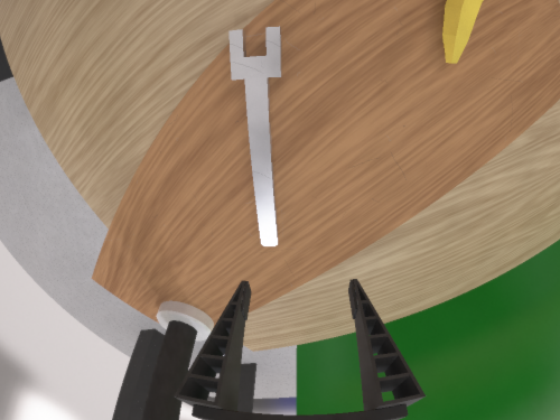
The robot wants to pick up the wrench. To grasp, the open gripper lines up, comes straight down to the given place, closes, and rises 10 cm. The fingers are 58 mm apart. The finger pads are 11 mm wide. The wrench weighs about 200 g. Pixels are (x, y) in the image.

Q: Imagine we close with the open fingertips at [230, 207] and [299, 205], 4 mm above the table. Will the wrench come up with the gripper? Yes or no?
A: Yes
